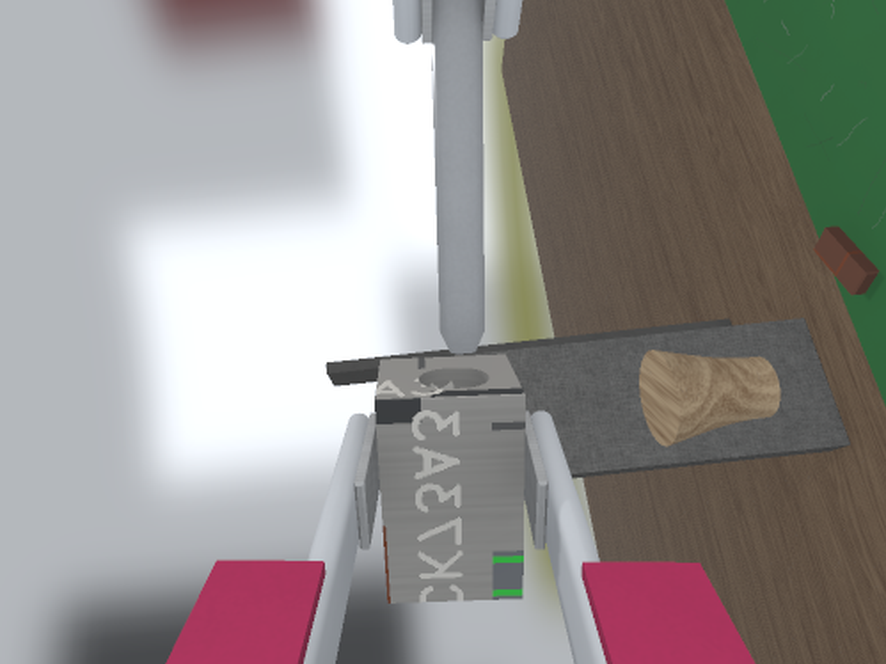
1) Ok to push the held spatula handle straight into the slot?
Yes. It's lined up and straight, so guide it straight in.
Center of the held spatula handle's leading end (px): [462, 350]
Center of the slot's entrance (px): [453, 377]
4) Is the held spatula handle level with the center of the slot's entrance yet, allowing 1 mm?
No
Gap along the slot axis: 6 mm
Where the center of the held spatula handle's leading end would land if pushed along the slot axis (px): [463, 377]
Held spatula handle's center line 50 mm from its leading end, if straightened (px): [457, 67]
